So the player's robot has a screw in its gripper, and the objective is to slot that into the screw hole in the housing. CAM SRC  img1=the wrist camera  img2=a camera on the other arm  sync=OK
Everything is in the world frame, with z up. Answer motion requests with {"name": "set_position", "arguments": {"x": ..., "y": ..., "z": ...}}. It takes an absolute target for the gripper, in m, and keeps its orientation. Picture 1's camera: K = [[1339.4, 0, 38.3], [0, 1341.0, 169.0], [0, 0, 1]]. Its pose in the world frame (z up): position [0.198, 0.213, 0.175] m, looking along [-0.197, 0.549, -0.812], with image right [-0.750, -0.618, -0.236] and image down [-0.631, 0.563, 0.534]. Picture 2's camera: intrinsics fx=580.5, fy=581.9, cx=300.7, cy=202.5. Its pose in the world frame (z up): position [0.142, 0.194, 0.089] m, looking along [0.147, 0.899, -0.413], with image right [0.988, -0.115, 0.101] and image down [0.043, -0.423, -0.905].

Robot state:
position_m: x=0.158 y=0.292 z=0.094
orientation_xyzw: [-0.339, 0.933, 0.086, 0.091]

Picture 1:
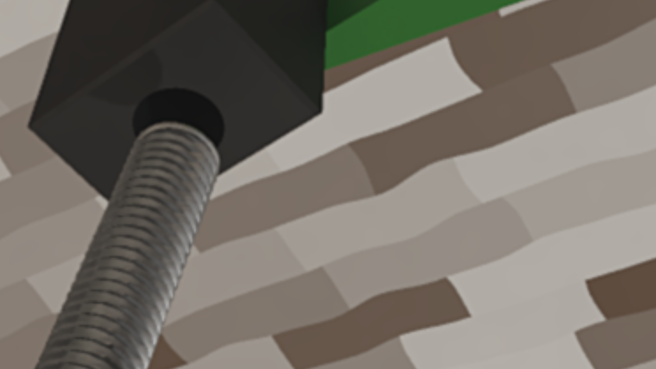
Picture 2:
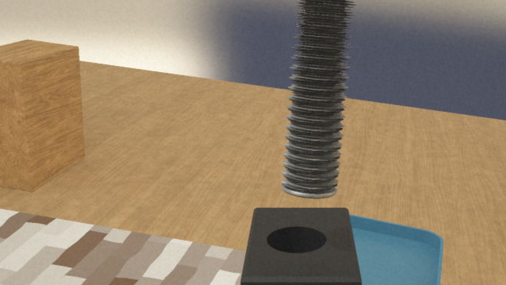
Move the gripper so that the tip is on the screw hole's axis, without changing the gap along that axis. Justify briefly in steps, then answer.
Now at x=0.158 y=0.292 z=0.094
Move by x=-0.002 y=0.004 z=0.000
x: 0.158 - 0.002 = 0.156
y: 0.292 + 0.004 = 0.296
z: 0.094 + 0.000 = 0.094
Final answer: {"name": "set_position", "arguments": {"x": 0.156, "y": 0.296, "z": 0.094}}
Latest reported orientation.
[-0.339, 0.933, 0.086, 0.091]
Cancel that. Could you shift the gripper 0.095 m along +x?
{"name": "set_position", "arguments": {"x": 0.253, "y": 0.292, "z": 0.094}}
